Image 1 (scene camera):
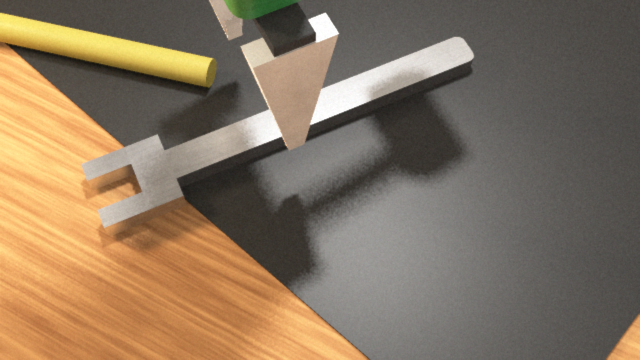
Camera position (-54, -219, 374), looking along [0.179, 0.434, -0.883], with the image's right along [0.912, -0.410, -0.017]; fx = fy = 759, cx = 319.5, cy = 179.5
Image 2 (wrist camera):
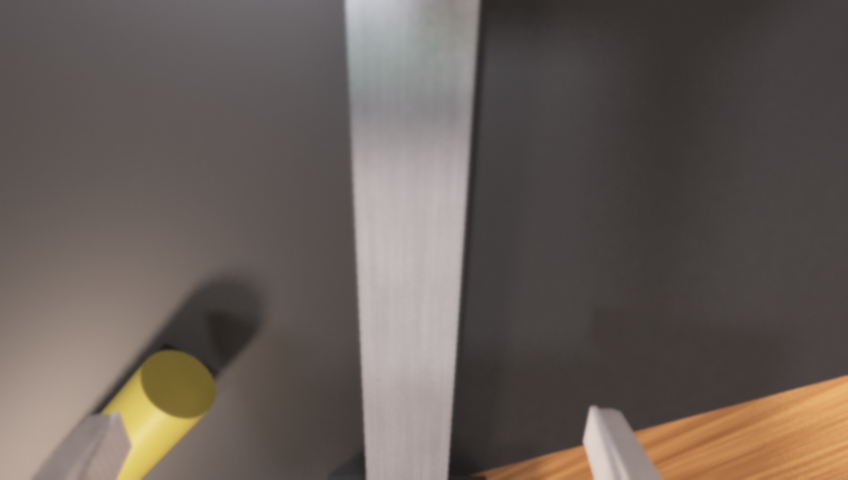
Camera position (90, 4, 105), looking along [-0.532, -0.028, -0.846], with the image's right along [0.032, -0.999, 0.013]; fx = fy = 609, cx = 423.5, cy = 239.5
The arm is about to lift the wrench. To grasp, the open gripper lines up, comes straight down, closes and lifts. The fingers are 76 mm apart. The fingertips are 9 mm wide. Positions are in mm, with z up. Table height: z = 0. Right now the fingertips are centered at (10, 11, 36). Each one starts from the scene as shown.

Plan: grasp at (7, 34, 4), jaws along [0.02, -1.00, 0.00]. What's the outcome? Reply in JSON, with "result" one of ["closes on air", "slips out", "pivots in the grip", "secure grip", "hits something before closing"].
{"result": "hits something before closing"}

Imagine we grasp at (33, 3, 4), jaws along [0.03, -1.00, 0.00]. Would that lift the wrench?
Yes

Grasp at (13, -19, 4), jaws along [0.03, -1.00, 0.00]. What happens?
It's held firmly, and lifts cleanly.

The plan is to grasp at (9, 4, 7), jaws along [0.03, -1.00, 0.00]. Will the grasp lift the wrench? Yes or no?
Yes

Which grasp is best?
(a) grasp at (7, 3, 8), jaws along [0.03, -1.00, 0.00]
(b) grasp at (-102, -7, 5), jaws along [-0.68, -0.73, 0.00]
(a)

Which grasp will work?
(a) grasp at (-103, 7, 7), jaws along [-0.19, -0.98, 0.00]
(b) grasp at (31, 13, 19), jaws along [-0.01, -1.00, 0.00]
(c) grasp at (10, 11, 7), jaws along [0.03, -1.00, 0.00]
(c)

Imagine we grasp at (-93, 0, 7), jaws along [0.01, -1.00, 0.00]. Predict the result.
It swings in the fingers, since they grip too far from its center of mass.

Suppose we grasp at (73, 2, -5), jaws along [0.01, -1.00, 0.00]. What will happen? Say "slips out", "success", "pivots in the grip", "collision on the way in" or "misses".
collision on the way in
